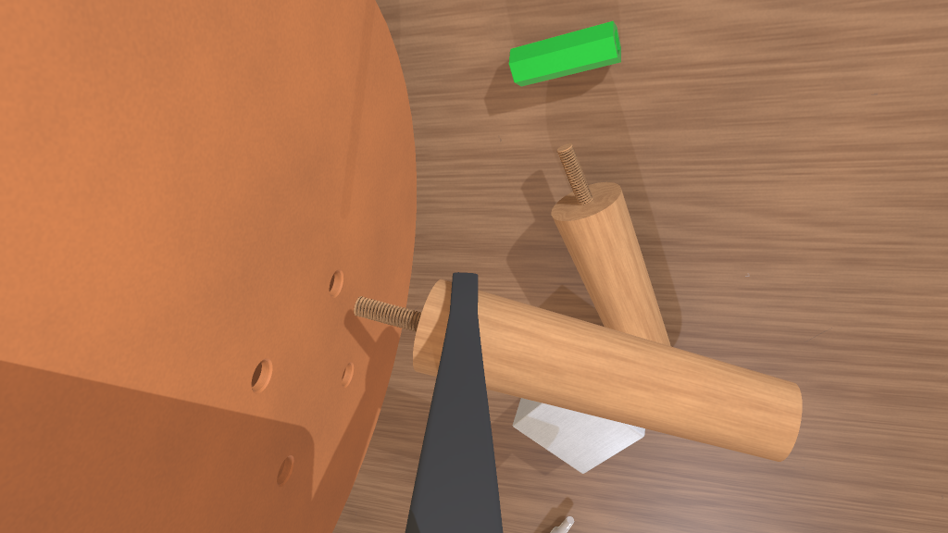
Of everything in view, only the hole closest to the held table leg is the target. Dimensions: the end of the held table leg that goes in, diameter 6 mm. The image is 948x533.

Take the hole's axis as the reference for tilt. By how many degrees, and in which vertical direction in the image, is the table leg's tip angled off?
2° up
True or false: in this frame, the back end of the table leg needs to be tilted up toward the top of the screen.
True
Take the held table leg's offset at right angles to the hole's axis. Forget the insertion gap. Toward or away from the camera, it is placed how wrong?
Too far away from the camera
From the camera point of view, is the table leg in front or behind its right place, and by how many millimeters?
Behind, 1.3 mm
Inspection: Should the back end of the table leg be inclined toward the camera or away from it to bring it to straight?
The back end should be inclined 2° toward the camera.
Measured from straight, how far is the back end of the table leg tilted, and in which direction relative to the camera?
2°, away from the camera
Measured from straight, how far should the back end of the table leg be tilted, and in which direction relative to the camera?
2°, toward the camera
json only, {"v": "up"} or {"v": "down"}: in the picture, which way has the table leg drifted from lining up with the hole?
{"v": "down"}
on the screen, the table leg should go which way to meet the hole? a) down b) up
b
